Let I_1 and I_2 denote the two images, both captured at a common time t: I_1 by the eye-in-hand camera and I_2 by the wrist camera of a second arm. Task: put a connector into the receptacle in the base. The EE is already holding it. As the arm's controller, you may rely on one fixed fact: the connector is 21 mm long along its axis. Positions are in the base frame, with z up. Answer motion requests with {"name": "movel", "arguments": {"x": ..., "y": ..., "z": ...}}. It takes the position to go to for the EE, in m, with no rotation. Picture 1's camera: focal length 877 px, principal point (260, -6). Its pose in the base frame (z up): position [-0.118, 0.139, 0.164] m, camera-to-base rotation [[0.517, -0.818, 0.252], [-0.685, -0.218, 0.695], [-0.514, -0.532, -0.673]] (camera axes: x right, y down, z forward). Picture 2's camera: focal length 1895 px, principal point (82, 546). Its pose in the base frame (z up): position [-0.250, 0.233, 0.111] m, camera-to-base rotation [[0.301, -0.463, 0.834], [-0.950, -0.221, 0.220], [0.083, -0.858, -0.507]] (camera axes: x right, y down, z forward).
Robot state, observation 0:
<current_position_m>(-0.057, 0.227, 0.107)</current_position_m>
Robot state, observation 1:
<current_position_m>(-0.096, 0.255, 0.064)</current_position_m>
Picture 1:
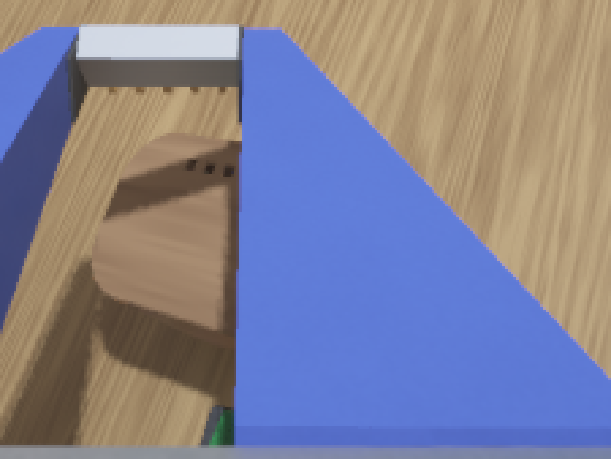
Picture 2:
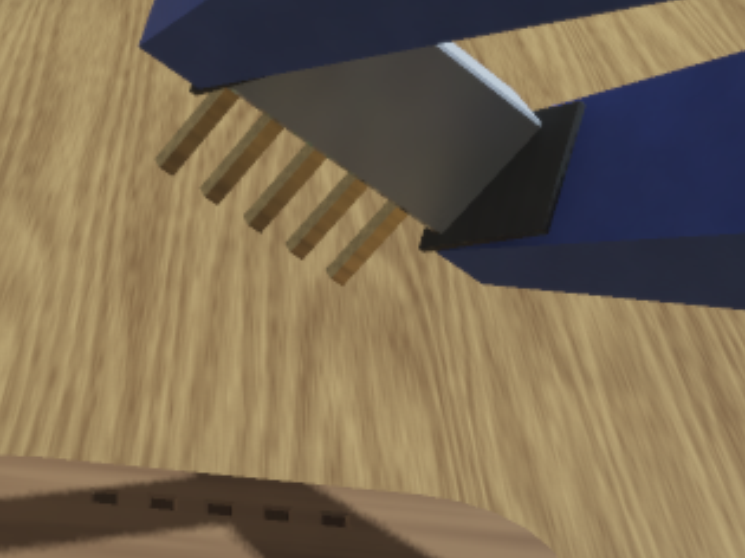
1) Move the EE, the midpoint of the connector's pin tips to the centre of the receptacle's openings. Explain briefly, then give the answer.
Now at (-0.096, 0.255, 0.064)
Move by (-0.006, -0.002, -0.024)
x: -0.096 - 0.006 = -0.102
y: 0.255 - 0.002 = 0.253
z: 0.064 - 0.024 = 0.040
=> {"name": "movel", "arguments": {"x": -0.102, "y": 0.253, "z": 0.040}}
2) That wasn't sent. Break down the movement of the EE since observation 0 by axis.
(-0.039, 0.028, -0.043)
